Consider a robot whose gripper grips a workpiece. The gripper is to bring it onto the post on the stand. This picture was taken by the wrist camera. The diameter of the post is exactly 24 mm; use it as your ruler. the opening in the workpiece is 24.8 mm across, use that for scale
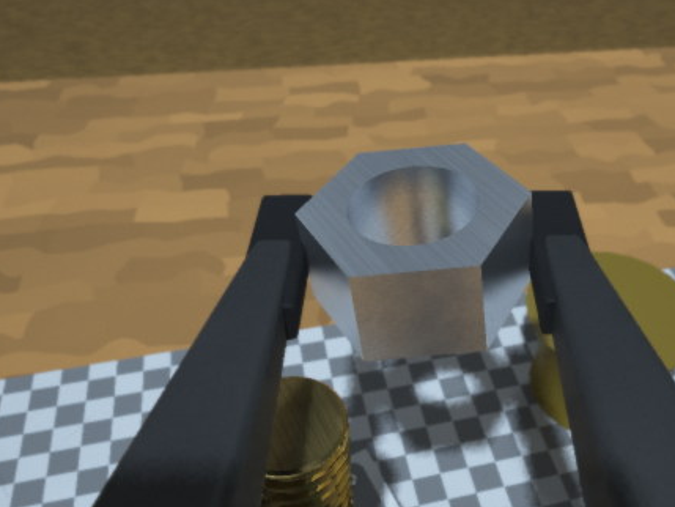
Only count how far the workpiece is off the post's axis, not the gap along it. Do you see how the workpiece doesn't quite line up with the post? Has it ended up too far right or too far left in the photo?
It's ended up too far right.

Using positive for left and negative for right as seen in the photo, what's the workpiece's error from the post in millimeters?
-27.4 mm

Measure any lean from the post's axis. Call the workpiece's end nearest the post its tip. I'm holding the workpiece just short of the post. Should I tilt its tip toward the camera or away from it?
Away from the camera.

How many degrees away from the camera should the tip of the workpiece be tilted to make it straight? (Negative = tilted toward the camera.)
2°
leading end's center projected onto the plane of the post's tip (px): (421, 348)
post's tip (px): (287, 420)
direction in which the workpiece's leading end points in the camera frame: [0.09, 0.83, 0.54]
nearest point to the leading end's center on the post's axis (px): (280, 355)
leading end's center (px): (423, 285)
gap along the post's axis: 18.3 mm

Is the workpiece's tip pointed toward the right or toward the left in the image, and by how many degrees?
Toward the right, 7°

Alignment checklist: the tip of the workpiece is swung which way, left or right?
right
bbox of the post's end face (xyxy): [229, 376, 343, 470]

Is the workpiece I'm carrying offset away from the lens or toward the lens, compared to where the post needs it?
It's offset away from the lens.

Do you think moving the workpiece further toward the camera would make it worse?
No
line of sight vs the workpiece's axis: 48°
